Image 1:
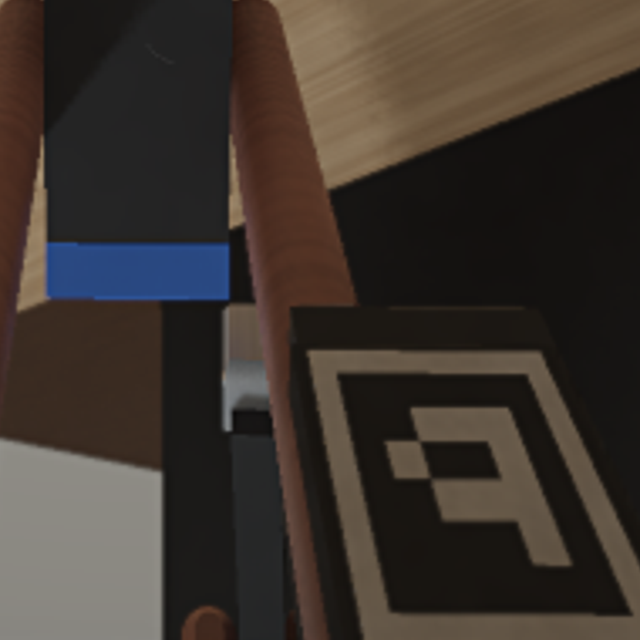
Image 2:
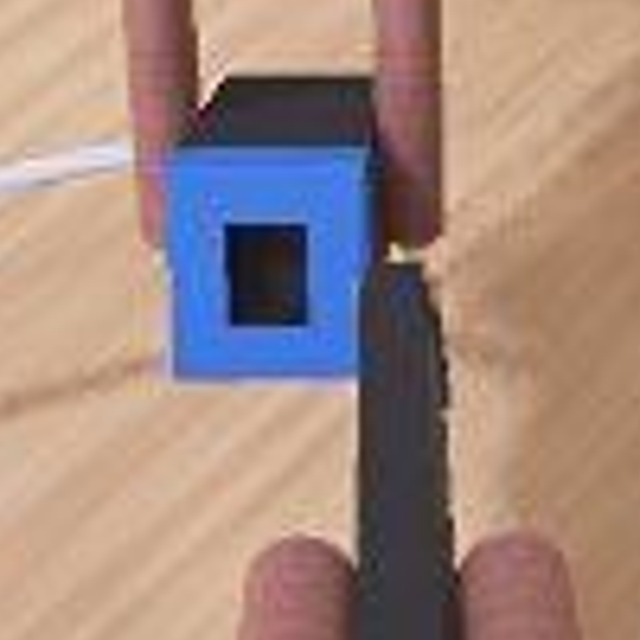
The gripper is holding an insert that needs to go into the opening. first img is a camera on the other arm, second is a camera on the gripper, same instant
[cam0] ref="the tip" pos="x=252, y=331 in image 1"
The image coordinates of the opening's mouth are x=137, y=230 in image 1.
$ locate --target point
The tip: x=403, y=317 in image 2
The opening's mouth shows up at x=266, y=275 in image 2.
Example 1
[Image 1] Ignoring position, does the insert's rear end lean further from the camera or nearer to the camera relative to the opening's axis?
further

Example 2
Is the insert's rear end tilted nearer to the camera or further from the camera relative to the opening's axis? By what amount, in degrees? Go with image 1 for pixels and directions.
further, 4.7 degrees

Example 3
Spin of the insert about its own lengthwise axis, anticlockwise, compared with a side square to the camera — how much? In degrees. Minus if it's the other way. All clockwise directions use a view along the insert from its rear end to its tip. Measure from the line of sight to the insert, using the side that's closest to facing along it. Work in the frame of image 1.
0.5

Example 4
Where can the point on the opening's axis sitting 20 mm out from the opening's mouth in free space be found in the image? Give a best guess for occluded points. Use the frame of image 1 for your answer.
x=136, y=390

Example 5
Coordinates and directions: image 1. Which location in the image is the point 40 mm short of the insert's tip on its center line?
x=261, y=612

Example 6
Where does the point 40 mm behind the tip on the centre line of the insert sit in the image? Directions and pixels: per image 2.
x=410, y=591

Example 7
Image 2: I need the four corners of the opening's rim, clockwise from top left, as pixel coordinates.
x=225, y=225, x=305, y=224, x=308, y=326, x=228, y=326

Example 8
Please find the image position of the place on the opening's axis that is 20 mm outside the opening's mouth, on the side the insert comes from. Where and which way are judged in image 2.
x=236, y=357

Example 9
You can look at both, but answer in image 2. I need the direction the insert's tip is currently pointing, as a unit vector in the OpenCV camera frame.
[0.00, -0.21, 0.98]

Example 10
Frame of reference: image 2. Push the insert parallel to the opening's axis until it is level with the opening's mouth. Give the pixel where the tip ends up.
x=408, y=270

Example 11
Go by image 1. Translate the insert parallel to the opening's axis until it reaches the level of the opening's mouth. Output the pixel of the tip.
x=253, y=234
